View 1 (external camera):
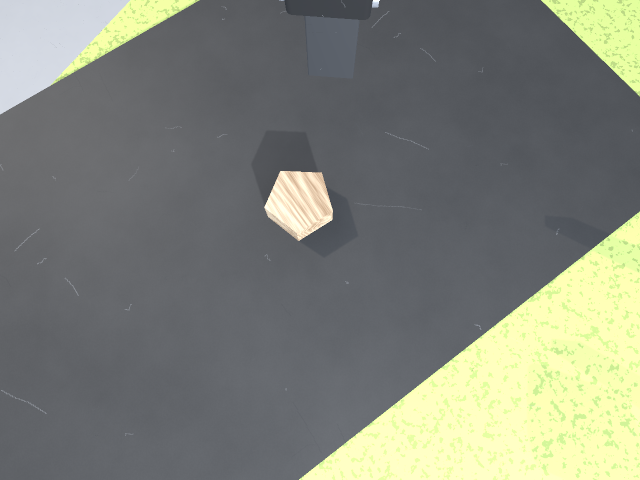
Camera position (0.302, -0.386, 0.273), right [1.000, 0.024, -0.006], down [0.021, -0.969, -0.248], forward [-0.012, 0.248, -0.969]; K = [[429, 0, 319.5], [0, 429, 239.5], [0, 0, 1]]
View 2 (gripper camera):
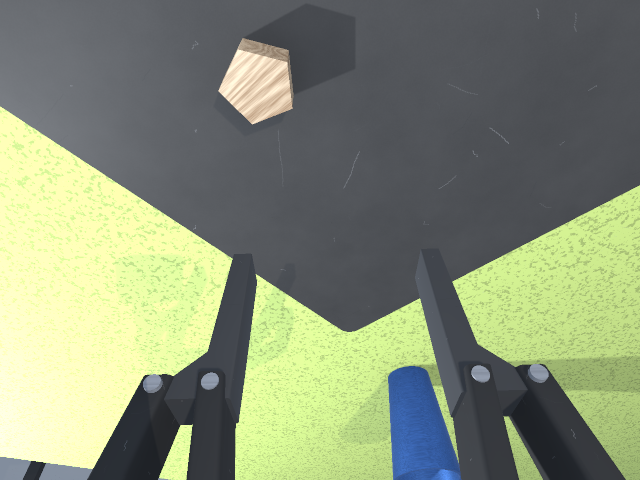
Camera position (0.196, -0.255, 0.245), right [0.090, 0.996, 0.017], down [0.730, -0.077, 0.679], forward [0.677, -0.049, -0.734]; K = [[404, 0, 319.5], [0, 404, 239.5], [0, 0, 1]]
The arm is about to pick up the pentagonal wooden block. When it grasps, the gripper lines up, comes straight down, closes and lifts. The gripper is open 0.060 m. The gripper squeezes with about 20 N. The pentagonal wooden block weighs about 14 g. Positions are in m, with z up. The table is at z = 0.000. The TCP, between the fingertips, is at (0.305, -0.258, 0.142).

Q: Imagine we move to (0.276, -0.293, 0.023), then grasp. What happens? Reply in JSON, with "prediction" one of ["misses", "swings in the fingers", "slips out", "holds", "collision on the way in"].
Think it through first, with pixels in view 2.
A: Open fingertips: (201, 76) and (313, 72)
Their height above the table: 0.023 m
Way in: clear.
Between the pads: nothing. They close 0.004 m short of it.
Answer: {"prediction": "misses"}

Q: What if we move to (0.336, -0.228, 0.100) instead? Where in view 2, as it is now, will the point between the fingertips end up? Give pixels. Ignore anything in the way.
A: (395, 243)

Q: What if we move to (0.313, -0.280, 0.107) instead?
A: (284, 225)
